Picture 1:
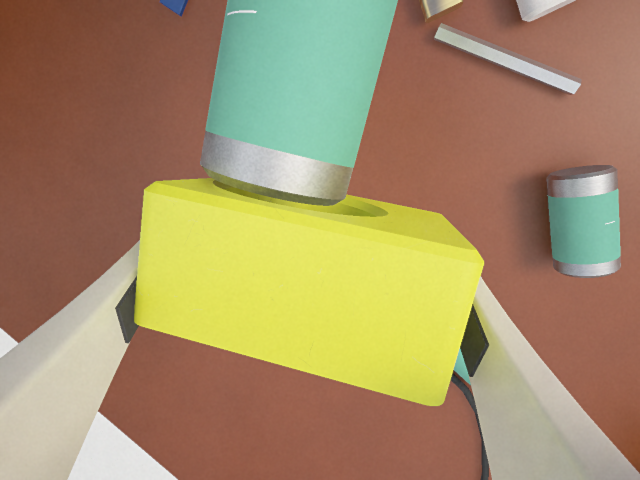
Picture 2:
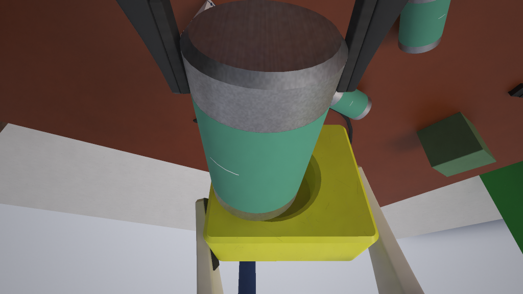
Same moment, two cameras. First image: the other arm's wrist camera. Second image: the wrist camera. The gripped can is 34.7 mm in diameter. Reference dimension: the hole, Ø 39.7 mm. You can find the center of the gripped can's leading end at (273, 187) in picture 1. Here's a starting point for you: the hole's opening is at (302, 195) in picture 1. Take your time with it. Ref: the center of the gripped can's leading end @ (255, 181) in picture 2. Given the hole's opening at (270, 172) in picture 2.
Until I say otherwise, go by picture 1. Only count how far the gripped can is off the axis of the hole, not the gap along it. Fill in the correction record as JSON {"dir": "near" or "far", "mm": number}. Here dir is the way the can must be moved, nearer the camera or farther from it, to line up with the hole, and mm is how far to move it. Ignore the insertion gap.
{"dir": "far", "mm": 3.6}

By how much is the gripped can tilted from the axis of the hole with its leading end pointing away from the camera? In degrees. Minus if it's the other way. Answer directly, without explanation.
+1
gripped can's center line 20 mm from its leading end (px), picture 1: (291, 102)
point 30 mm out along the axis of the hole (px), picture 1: (324, 69)
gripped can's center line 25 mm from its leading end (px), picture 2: (258, 143)
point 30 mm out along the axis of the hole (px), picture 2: (271, 123)
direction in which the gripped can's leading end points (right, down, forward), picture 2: [-0.05, 0.62, 0.78]
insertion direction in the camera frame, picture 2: [0.01, 0.63, 0.78]
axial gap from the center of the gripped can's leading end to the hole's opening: 1.1 mm
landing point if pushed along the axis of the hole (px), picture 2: (255, 183)
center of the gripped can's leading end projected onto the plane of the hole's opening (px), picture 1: (272, 192)

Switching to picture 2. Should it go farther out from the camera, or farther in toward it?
Farther out from the camera, 5.3 mm.

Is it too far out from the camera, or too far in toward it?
Too far in toward the camera, 5.3 mm.
